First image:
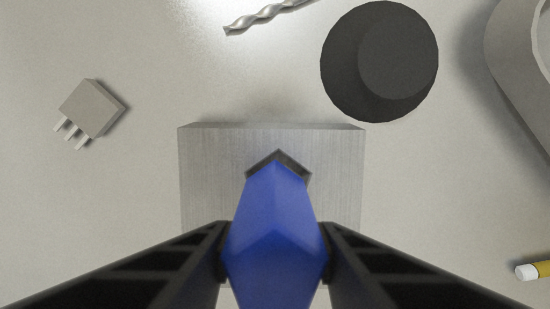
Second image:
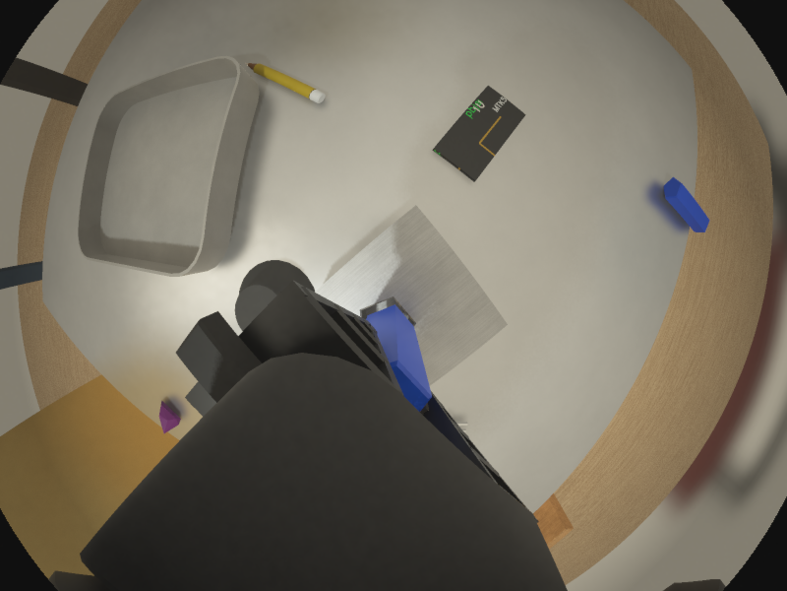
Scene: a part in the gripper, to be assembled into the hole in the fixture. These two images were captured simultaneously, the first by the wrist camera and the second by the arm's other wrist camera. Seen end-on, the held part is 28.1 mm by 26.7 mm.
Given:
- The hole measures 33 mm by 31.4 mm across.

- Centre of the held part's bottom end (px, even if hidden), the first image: (274, 187)
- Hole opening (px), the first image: (278, 183)
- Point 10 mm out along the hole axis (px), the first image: (278, 189)
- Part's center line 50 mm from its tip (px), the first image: (274, 228)
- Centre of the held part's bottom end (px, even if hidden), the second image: (389, 327)
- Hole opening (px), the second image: (385, 325)
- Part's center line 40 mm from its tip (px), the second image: (388, 353)
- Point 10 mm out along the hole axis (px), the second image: (385, 330)
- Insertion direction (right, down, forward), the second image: [0.01, -0.18, 0.98]
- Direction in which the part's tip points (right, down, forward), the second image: [0.01, -0.18, 0.98]
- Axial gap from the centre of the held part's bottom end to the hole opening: 3.2 mm
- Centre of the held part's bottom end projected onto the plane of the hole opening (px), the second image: (389, 326)
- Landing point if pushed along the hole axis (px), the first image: (274, 185)
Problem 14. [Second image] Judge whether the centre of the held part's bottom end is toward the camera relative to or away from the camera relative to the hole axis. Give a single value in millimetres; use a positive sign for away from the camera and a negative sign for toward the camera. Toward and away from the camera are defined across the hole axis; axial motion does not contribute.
0.3
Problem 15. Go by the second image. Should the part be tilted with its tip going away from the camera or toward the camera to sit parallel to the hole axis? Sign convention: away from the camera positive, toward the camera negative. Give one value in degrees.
0
